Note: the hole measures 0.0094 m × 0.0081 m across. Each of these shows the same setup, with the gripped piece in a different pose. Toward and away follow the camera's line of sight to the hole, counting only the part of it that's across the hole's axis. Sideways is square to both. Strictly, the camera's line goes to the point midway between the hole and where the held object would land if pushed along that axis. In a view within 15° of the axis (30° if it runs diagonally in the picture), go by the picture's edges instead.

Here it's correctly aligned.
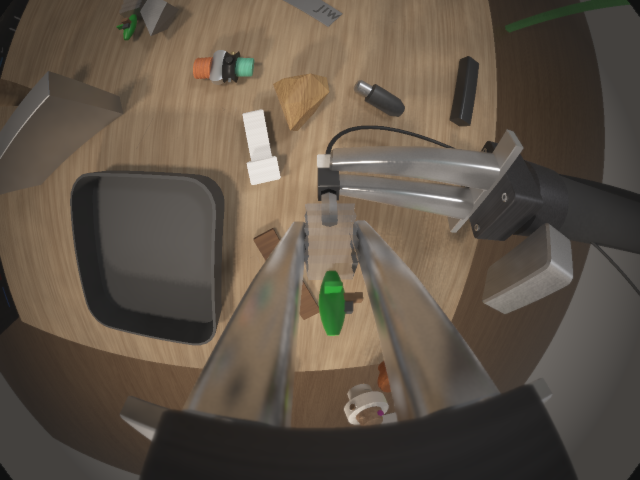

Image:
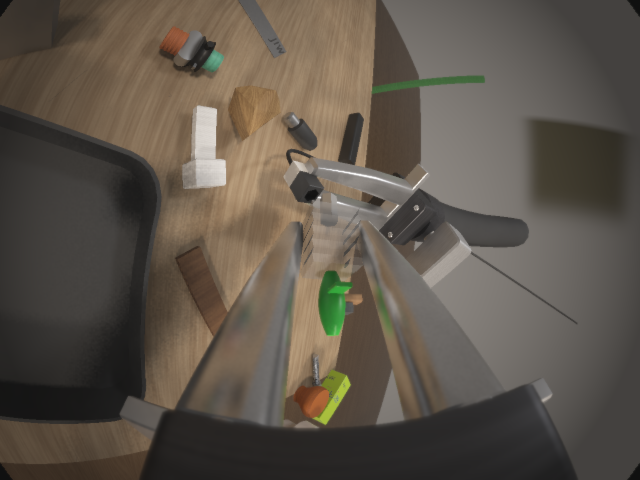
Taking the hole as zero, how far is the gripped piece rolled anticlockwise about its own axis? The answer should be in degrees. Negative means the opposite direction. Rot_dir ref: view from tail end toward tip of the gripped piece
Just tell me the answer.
22

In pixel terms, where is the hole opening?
(311, 195)

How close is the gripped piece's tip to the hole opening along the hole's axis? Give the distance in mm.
11 mm

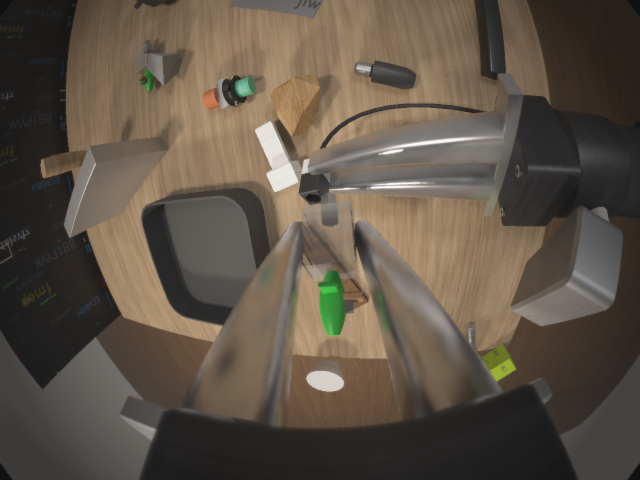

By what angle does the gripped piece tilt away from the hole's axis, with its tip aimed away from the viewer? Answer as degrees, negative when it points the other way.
6

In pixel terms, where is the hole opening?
(313, 198)

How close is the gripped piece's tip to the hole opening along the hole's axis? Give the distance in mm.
1 mm

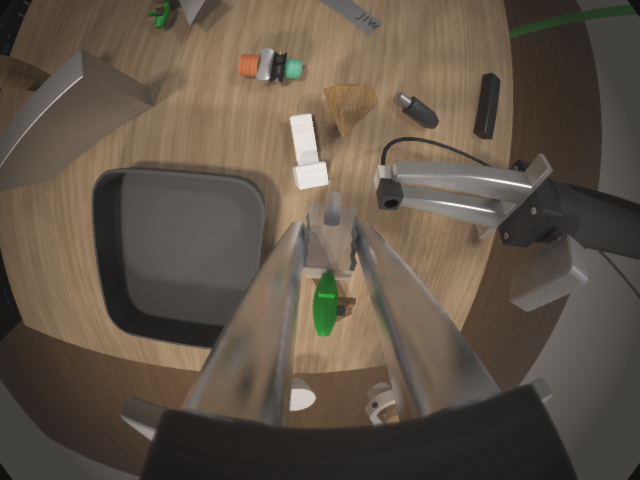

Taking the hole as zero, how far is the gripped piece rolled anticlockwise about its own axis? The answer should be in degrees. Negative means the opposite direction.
1

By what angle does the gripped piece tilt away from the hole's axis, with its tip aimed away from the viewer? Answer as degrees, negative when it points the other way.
-6

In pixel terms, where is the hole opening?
(391, 203)

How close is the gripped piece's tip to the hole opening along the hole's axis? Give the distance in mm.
1 mm

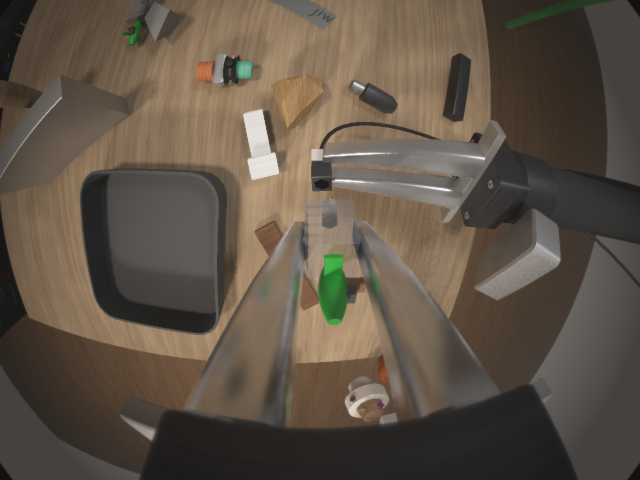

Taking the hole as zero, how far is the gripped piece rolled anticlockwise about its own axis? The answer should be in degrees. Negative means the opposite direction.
-1

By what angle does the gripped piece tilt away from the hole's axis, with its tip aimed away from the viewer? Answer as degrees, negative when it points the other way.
18

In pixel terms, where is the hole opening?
(321, 184)

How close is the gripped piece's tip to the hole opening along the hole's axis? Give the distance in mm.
13 mm

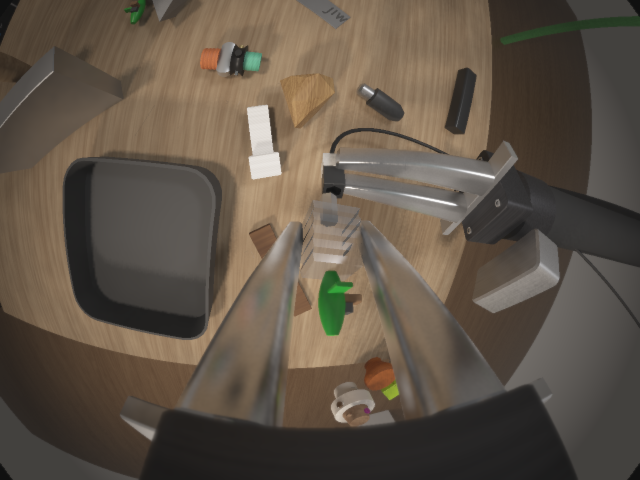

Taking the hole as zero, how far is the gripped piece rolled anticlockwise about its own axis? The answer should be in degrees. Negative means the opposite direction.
-12

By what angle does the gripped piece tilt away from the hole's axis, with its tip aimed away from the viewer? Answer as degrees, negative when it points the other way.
0

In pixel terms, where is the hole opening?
(333, 191)

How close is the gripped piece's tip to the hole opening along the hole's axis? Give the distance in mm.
6 mm
